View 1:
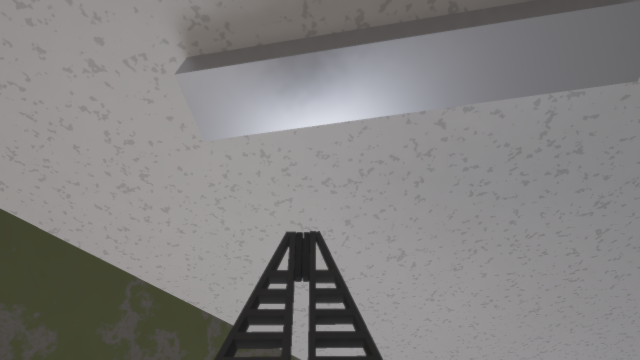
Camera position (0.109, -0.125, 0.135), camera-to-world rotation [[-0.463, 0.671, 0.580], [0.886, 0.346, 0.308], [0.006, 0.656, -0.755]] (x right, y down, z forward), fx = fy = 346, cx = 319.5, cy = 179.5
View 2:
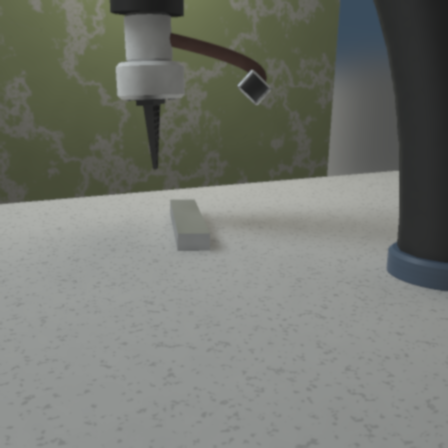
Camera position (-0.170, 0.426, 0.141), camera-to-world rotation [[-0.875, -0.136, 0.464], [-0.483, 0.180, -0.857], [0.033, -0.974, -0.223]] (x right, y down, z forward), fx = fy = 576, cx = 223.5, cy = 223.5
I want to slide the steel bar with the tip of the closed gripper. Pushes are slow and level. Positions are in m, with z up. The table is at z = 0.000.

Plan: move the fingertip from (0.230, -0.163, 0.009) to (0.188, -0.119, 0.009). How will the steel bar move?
It slides along with almost no turn.
